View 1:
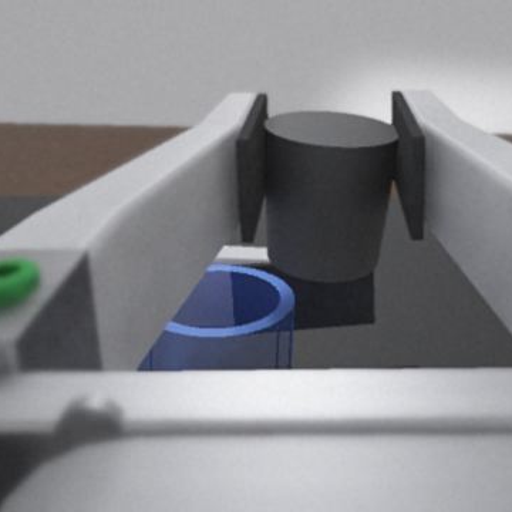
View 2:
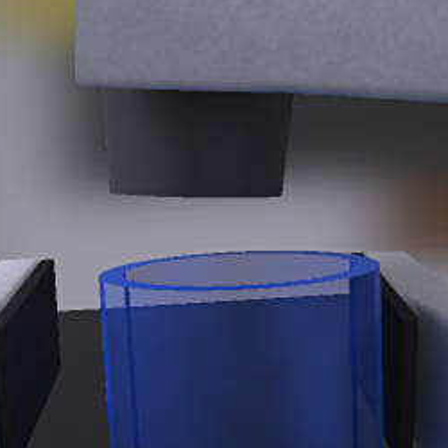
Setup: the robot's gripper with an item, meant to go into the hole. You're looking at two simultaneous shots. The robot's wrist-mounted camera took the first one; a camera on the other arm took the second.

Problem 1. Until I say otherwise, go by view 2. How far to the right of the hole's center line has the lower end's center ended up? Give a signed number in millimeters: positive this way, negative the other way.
-5
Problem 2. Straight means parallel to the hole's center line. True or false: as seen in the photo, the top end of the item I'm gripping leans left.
False
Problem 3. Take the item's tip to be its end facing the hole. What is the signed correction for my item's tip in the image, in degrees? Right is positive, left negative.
4°
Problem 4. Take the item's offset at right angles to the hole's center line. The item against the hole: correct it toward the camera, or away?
toward the camera
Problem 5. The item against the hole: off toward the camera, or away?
away
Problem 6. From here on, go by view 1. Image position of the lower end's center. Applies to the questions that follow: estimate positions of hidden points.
(322, 254)
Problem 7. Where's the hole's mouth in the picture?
(216, 296)
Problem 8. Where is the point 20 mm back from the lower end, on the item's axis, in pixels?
(328, 171)
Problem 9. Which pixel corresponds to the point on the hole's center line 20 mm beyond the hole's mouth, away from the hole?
(219, 209)
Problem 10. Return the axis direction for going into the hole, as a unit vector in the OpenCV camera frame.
[-0.05, 0.98, 0.17]
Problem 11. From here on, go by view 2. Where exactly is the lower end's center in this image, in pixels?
(195, 193)
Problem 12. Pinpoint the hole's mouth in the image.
(237, 267)
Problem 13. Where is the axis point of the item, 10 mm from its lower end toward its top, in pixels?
(197, 125)
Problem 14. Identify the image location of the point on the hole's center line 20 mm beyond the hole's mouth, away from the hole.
(230, 103)
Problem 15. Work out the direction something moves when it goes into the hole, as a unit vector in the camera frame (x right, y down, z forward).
[0.05, 0.99, 0.15]
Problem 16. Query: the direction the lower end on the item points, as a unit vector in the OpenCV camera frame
[-0.02, 0.99, 0.15]
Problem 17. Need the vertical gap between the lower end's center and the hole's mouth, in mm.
8
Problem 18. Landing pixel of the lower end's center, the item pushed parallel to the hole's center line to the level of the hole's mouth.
(198, 248)
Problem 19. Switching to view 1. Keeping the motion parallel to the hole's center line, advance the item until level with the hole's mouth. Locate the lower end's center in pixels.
(320, 288)
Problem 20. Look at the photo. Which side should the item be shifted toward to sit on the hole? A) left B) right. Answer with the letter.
A
